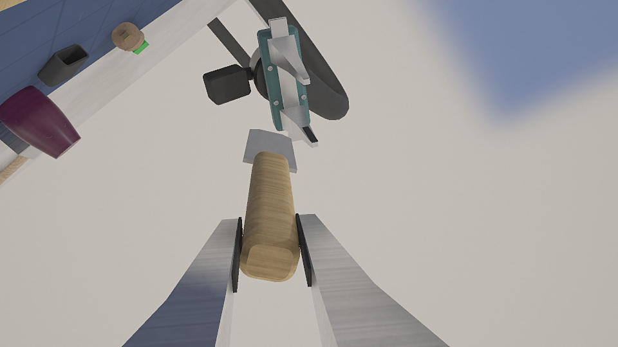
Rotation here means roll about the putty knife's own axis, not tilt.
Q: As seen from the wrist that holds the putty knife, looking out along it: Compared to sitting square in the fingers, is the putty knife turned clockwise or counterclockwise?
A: Clockwise

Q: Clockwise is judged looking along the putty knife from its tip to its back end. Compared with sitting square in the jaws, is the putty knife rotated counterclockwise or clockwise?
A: Counterclockwise

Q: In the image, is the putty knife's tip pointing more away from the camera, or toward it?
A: Away

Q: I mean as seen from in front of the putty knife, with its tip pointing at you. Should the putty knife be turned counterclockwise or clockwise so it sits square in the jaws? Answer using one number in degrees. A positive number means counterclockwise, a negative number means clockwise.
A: -15
